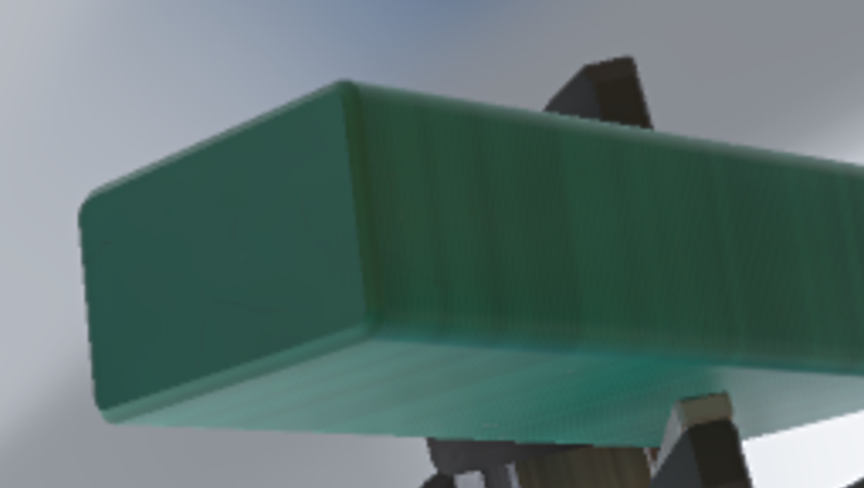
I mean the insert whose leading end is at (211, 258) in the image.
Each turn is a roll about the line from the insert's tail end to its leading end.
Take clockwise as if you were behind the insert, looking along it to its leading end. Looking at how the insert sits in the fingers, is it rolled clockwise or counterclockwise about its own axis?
counterclockwise
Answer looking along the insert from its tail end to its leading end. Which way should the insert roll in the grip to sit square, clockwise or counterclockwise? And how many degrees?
clockwise, 8°
